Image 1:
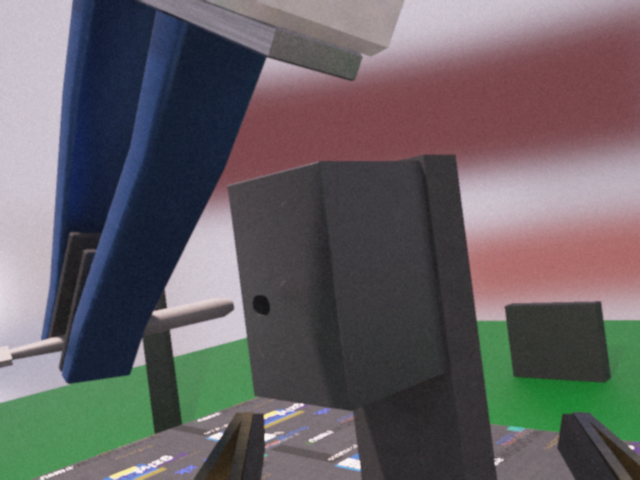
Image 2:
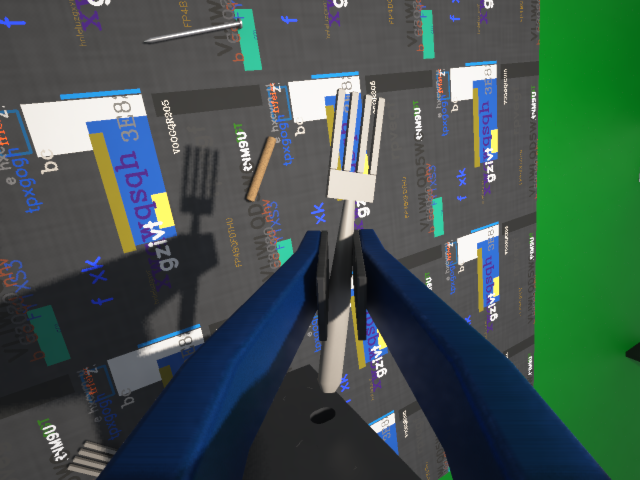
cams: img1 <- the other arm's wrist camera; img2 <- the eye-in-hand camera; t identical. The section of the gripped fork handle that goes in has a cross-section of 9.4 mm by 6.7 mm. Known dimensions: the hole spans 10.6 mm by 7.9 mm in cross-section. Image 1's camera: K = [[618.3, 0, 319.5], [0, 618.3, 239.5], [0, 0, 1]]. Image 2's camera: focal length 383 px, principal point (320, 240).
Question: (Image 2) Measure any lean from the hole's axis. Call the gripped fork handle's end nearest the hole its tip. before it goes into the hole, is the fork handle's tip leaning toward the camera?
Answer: yes
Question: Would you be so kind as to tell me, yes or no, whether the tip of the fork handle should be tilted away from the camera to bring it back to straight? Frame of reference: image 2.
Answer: Yes
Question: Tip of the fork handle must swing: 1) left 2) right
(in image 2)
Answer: 2
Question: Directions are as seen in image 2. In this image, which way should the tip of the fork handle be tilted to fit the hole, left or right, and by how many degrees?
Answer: Right, 12 degrees
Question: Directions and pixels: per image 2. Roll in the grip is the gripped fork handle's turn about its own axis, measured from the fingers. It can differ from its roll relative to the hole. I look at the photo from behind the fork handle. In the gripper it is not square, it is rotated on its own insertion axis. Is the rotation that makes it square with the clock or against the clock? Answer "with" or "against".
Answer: with
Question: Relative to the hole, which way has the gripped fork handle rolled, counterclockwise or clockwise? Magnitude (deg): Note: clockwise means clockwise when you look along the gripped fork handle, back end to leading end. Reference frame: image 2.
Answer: clockwise, 7°
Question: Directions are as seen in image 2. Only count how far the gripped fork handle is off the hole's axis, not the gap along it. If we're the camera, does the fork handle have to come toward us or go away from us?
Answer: away from us
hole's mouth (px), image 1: (261, 305)
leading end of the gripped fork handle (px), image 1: (231, 304)
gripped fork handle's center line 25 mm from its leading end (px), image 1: (164, 320)
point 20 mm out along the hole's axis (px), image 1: (216, 315)
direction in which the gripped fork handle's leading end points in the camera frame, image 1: [0.86, -0.16, 0.49]
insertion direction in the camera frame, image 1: [0.72, -0.09, 0.69]
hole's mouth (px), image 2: (322, 415)
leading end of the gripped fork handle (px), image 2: (328, 390)
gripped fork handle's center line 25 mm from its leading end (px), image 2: (335, 327)
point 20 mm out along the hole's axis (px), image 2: (317, 370)
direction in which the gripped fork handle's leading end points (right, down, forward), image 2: [-0.10, 0.99, 0.09]
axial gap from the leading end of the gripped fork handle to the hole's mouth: 11.6 mm
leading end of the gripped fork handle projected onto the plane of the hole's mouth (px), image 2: (331, 416)
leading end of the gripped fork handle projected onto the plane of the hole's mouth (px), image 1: (256, 299)
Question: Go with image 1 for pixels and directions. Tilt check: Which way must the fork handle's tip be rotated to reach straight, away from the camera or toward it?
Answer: The tip must be rotated 15° away from the camera.
